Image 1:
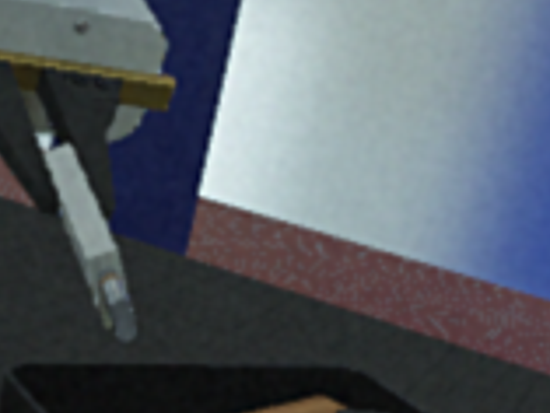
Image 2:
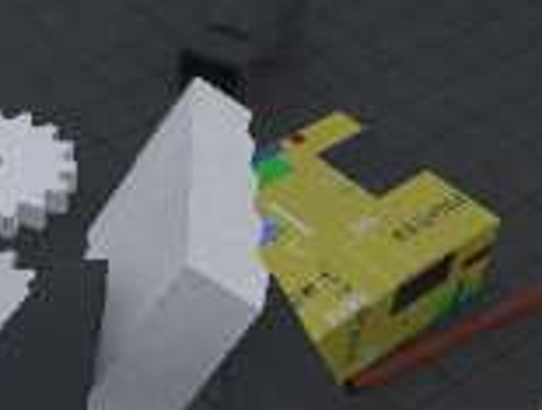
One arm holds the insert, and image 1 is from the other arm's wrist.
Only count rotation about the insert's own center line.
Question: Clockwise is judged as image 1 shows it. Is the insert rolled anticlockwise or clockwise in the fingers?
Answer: anticlockwise

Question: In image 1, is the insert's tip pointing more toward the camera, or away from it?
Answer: toward

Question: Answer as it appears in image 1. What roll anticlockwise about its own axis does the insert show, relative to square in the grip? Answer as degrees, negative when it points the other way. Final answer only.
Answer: 29

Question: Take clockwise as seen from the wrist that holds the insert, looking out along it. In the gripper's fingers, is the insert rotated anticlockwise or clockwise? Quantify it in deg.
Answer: clockwise, 29°

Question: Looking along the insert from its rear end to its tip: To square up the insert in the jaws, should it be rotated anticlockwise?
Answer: yes
